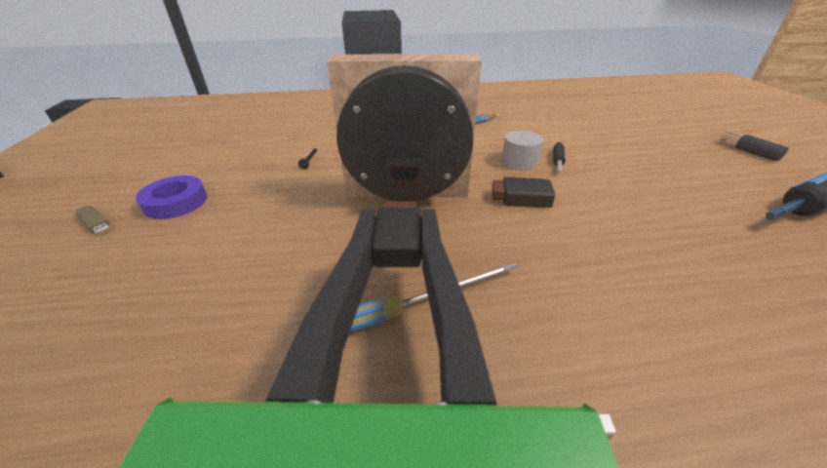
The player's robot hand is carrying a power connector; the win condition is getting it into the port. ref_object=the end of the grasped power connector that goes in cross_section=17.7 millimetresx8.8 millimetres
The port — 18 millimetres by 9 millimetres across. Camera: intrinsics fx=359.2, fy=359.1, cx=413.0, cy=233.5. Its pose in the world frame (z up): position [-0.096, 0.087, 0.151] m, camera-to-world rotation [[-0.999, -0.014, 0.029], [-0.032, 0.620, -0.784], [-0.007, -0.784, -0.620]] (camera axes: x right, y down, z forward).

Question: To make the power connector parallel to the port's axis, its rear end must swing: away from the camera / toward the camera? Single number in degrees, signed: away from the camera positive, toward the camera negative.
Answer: 0
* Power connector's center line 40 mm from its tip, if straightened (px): (396, 253)
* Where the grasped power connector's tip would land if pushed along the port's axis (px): (403, 173)
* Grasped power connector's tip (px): (400, 207)
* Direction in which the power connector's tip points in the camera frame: [0.02, -0.62, 0.78]
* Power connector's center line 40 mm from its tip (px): (396, 253)
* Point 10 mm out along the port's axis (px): (404, 181)
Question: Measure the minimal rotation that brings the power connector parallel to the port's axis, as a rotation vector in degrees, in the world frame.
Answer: [0, 0, 0]
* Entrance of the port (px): (404, 173)
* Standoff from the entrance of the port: 40 mm
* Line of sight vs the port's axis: 29°
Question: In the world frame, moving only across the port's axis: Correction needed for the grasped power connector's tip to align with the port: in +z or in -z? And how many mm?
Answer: 0 mm
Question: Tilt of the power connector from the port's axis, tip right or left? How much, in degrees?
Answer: 0°
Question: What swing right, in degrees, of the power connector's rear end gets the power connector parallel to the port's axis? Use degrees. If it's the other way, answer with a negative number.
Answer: 0
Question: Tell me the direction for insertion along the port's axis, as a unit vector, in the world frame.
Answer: [0.01, -1.00, 0.00]
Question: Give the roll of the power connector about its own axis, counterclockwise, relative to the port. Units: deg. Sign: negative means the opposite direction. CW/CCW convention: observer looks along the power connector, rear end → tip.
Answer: 0
